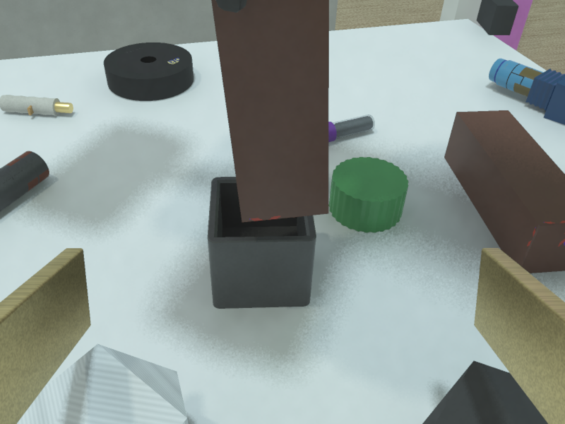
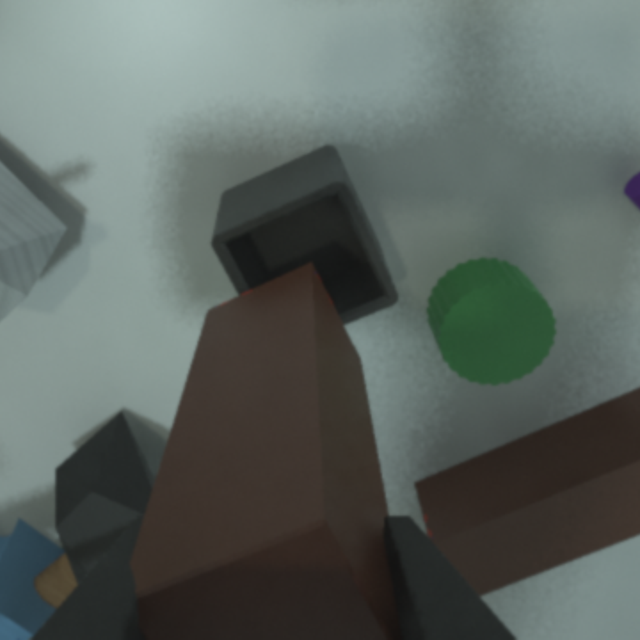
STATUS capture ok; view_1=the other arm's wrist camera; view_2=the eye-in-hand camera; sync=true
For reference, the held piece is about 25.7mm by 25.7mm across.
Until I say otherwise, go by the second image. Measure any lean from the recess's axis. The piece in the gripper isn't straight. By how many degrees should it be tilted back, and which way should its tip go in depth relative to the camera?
5°, tip toward the camera

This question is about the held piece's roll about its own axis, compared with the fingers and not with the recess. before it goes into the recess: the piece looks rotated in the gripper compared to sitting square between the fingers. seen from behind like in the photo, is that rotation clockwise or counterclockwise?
counterclockwise

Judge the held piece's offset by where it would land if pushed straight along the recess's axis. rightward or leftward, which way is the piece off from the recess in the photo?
leftward

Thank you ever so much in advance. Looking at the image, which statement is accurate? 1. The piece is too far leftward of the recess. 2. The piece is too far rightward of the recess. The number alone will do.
1

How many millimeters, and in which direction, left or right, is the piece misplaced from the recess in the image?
6 mm, left

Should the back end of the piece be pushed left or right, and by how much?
Right, 2°

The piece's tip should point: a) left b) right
a

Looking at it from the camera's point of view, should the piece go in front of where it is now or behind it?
front

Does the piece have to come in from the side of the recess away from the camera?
Yes

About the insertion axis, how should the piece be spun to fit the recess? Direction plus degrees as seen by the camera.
CW 2°

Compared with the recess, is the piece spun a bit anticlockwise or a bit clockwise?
anticlockwise

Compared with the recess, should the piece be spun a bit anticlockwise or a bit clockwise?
clockwise
